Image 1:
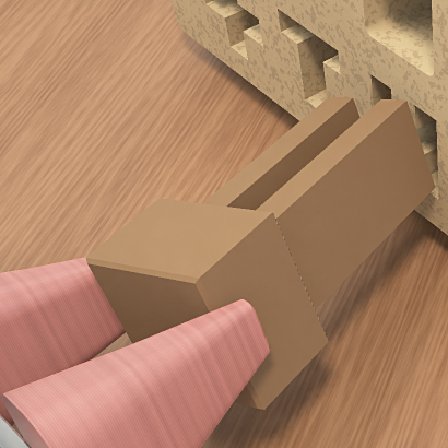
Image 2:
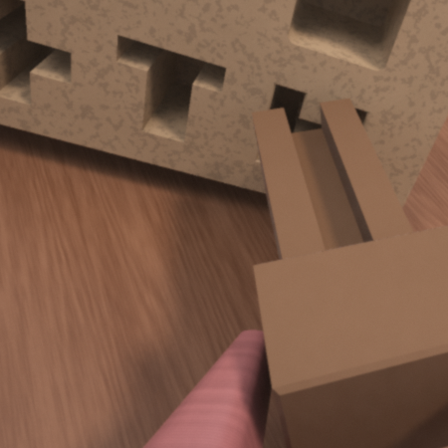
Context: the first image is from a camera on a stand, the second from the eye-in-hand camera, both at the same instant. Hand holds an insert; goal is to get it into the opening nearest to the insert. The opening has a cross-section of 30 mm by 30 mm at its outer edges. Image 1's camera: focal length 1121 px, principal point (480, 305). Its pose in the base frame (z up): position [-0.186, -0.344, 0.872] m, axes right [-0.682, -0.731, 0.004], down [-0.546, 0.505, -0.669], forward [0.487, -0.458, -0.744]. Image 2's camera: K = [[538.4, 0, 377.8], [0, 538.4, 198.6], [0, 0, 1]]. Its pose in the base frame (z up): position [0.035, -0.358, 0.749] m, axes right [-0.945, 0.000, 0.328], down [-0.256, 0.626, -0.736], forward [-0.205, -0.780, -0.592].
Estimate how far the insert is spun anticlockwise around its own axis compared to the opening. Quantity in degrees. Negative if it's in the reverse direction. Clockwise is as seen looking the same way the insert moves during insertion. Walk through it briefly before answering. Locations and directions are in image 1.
Across its tip, its midline runs from (370, 100) to (398, 178)
Matched to the opening, that would run from (383, 102) to (386, 175)
So it's rolled about 19° anticlockwise
Answer: 19

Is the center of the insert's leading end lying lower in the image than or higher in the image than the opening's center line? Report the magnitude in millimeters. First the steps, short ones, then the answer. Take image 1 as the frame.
Tip at (384, 140), opening at (404, 137)
Gap along the axis ≈ 6.4 mm
Pushed straight in, it lands at (400, 131)
Its miss has a component of 6.9 px toward the top of the picture
Scale that way ≈ 3.31 px/mm
Offset = 6.9 / 3.31 = 2.1 mm
Answer: 2.1 mm higher

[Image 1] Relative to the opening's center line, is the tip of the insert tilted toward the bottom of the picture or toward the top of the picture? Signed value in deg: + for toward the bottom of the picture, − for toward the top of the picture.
-10

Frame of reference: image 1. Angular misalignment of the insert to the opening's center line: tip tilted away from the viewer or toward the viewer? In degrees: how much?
13° away
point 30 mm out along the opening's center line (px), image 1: (326, 181)
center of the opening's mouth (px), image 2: (310, 137)
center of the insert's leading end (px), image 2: (305, 143)
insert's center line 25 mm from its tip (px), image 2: (320, 192)
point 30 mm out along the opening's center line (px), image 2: (300, 193)
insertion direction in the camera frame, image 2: [0.00, -0.63, 0.78]
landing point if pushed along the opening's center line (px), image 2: (307, 132)

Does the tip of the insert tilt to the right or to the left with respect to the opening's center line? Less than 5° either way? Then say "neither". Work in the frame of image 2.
left
